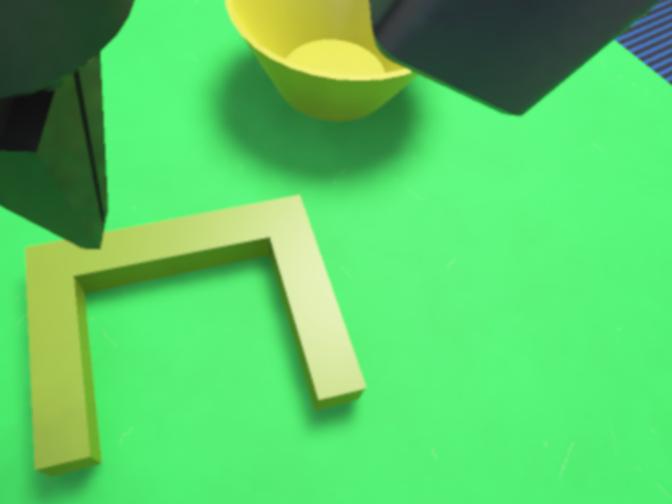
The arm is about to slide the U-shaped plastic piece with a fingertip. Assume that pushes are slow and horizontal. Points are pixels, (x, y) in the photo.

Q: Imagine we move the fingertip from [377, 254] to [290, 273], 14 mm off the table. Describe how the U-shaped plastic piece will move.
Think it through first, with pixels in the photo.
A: In the photo, it goes mostly left.
The center of mass is at [183, 297].
The push's line passes through the center of mass.
Pushing left, through the center of mass, slides it with almost no turn.
Answer: It slides along with almost no turn.
